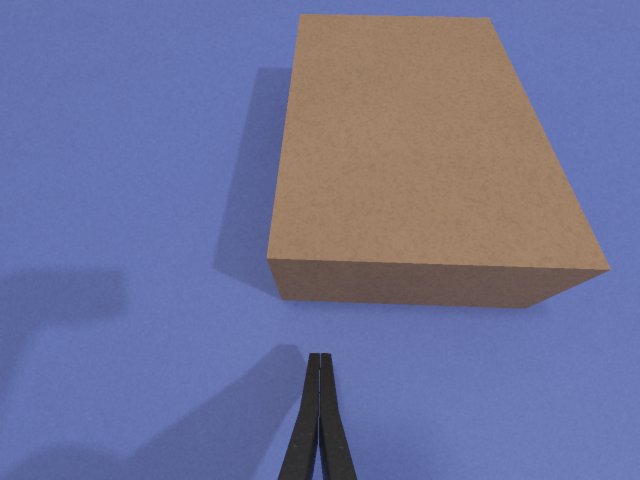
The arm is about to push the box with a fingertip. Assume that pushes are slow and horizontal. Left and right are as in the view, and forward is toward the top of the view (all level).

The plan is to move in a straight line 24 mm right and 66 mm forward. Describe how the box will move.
It slides along with almost no turn.

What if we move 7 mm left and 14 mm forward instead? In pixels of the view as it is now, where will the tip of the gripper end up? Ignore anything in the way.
(304, 335)

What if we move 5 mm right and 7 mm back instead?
(331, 386)
